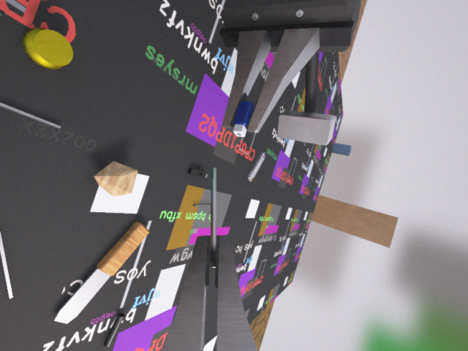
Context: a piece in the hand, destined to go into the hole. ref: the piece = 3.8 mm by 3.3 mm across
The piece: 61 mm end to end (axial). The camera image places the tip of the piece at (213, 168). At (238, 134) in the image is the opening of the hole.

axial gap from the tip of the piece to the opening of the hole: 29 mm
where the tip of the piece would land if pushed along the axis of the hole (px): (226, 130)
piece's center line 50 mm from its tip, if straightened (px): (188, 243)

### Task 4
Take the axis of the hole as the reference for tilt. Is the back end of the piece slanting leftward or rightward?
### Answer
It slants rightward.

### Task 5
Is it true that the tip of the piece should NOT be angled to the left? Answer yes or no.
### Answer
yes

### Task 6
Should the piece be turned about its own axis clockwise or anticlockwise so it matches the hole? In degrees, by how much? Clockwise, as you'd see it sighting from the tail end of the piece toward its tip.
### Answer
Can't tell exactly from this view: somewhere between 17° clockwise and 65° anticlockwise. I'd look again from closer, or from another side.

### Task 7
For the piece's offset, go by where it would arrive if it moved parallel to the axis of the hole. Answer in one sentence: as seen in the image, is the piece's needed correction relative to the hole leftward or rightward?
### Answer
Its needed correction is rightward.

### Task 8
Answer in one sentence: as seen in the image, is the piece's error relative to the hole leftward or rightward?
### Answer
Its error is leftward.

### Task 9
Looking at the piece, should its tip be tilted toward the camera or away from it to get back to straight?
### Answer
toward

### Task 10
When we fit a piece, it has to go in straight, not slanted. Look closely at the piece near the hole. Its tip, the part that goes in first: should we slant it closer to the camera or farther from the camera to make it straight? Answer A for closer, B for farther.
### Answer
A
